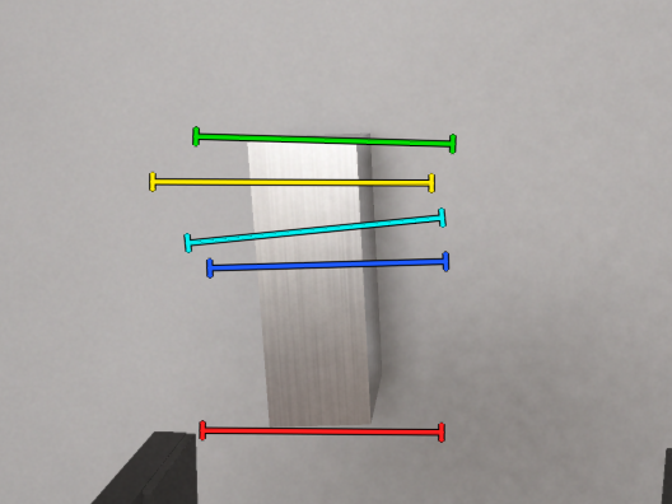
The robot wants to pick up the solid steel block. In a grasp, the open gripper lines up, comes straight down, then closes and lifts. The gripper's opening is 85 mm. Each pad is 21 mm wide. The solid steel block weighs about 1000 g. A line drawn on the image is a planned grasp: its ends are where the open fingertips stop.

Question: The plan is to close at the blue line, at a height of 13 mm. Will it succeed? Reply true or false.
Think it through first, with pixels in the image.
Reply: Open fingertips: [209, 268] and [445, 261]
Way in: clear.
The fingers overlap it by 30 mm from their tips.
Width at the pads: 32 mm
Once gripped, the pads press on it head-on.
Weight: about 1000 g
Center of mass: [322, 271], 0 mm horizontally from the middle of where it's gripped
The pads can hold that.
Answer: true
